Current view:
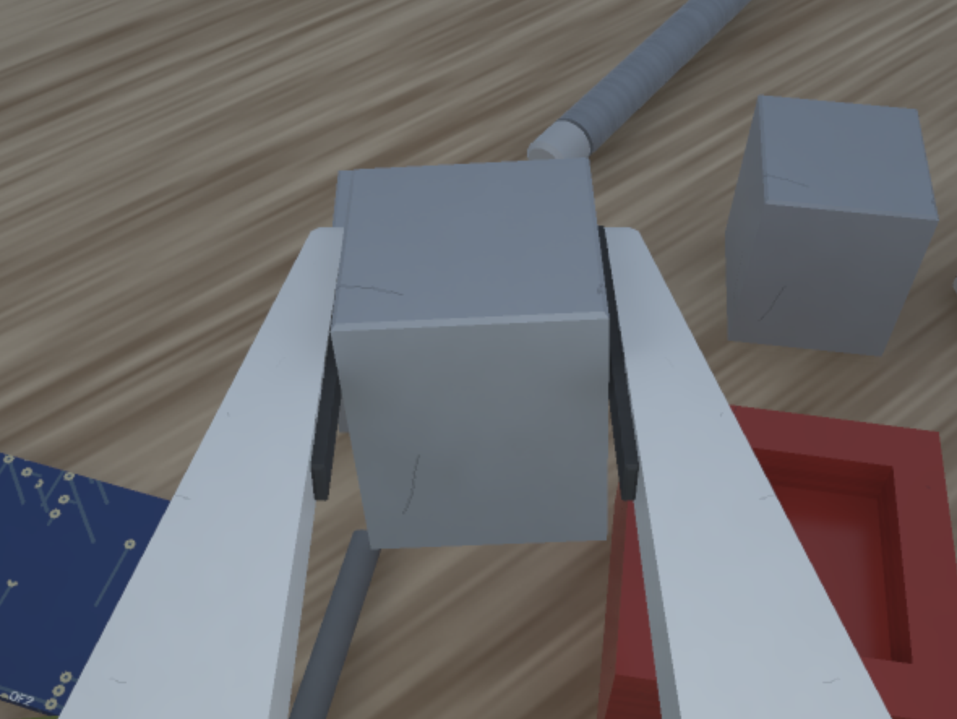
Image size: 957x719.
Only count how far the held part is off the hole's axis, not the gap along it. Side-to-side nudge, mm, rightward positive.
39 mm
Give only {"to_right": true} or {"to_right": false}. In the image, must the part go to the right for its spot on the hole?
{"to_right": true}
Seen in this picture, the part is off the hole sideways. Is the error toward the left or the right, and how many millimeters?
Toward the left, 39 mm
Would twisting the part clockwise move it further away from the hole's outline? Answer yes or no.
No
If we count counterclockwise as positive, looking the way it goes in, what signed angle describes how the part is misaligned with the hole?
9°
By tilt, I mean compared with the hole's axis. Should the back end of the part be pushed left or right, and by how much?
Right, 7°
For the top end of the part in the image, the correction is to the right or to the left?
right
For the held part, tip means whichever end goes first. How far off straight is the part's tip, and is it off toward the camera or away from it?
6°, toward the camera
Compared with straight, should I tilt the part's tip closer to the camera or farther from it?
Farther from the camera.
